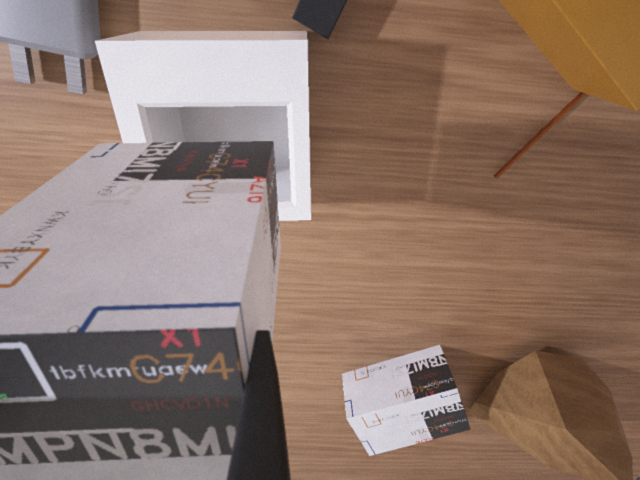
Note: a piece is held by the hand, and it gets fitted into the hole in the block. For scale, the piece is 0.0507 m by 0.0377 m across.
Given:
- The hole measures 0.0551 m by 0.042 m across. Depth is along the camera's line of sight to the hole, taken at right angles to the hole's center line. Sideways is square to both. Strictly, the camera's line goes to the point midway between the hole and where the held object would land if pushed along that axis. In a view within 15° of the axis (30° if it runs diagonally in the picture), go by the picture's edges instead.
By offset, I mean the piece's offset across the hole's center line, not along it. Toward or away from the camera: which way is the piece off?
Toward the camera
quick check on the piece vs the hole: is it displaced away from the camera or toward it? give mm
toward the camera, 1.7 mm
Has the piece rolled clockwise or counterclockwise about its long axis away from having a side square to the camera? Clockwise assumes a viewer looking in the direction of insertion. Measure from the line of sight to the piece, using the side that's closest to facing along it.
Counterclockwise
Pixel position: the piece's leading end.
(198, 199)
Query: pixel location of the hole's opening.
(222, 159)
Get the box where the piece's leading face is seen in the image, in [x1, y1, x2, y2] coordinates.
[100, 140, 280, 249]
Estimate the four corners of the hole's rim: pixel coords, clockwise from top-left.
(143, 108), (287, 106), (291, 203), (166, 206)
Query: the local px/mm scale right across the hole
2.5
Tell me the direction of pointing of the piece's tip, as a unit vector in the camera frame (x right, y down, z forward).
[-0.05, -0.52, 0.85]
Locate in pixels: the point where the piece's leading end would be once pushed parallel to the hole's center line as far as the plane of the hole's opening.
(221, 154)
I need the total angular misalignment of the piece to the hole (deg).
0 degrees
